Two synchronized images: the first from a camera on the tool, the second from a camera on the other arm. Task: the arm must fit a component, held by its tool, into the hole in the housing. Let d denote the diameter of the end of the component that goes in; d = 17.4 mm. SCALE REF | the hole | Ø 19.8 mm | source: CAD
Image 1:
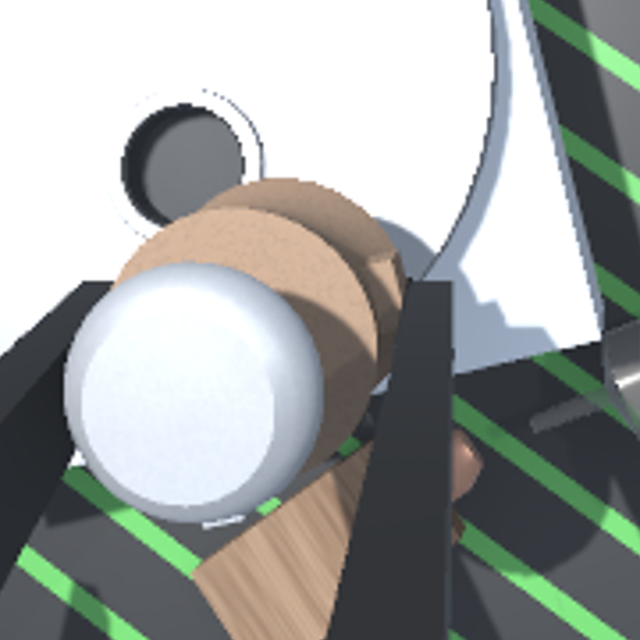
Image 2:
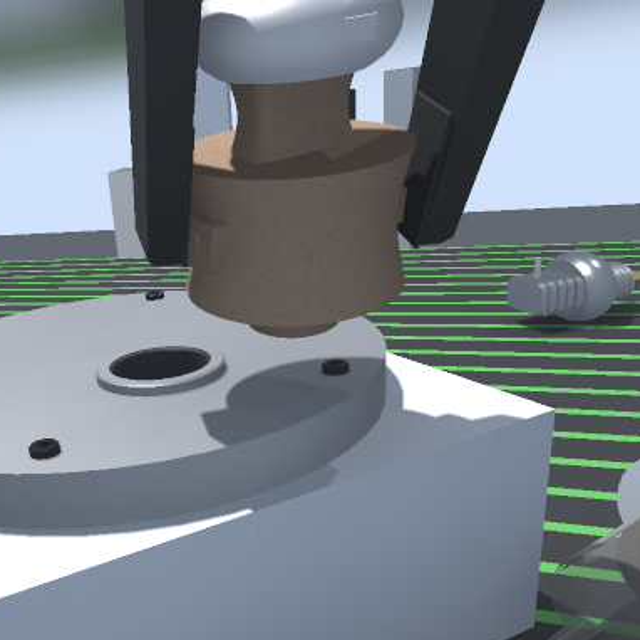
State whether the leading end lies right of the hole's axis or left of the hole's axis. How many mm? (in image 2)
right, 26.0 mm

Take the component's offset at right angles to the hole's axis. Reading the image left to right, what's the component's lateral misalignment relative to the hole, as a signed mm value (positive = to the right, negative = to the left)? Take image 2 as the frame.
+26.0 mm

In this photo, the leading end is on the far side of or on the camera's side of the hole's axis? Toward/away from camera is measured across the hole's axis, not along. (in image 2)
camera's side

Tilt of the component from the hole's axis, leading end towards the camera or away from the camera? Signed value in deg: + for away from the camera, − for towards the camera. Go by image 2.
9.5

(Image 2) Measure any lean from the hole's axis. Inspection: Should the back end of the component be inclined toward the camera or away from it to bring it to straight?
The back end should be inclined 9.5° away from the camera.

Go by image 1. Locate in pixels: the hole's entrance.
(182, 167)

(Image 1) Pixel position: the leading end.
(297, 289)

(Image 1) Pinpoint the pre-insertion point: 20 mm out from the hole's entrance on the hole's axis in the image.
(138, 167)

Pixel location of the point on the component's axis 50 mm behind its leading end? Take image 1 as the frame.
(185, 401)

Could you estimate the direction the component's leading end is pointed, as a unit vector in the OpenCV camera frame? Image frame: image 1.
[0.09, -0.07, 0.99]

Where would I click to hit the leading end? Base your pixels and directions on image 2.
(293, 317)

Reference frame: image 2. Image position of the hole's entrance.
(159, 362)

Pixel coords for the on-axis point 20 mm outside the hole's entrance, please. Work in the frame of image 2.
(148, 264)

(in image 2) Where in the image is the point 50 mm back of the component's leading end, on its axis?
(292, 3)

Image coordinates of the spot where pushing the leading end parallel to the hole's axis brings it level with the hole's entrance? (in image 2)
(295, 371)

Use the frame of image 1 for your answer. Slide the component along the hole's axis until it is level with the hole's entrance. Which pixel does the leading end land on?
(312, 282)
